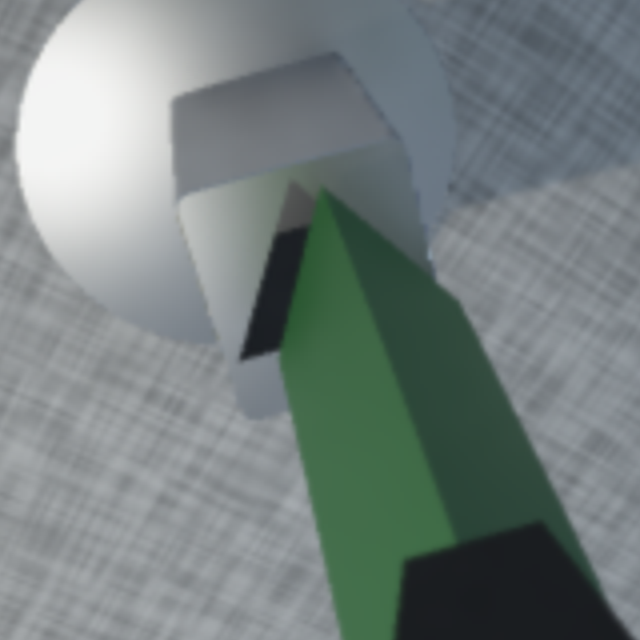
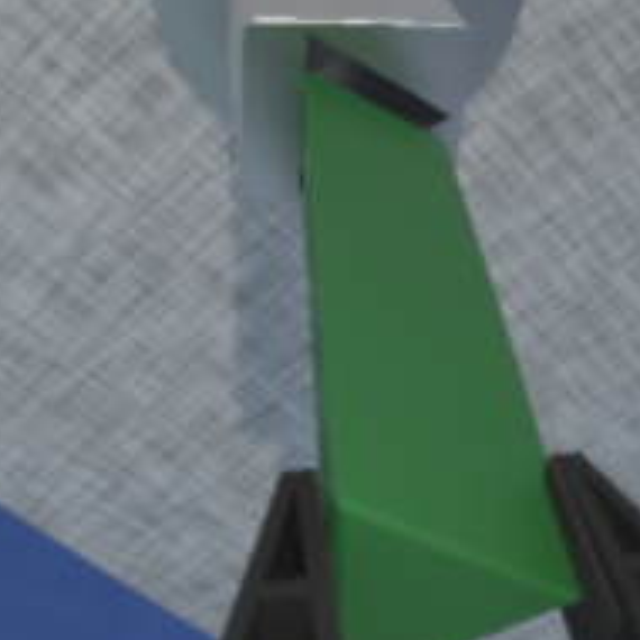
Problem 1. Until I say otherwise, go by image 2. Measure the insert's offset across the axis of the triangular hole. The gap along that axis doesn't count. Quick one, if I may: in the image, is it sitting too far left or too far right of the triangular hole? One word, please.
left

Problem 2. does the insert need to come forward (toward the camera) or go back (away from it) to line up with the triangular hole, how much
forward, 5.1 mm

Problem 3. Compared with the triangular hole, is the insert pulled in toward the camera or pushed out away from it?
Pushed out

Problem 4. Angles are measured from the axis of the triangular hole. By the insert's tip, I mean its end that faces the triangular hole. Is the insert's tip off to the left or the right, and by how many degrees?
The right, 3°

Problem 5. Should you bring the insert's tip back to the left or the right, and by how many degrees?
The left, 3°

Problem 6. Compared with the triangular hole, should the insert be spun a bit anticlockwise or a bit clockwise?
clockwise

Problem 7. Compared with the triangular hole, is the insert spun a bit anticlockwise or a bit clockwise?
anticlockwise

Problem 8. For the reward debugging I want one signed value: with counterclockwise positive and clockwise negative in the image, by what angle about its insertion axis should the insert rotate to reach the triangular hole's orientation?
-3°
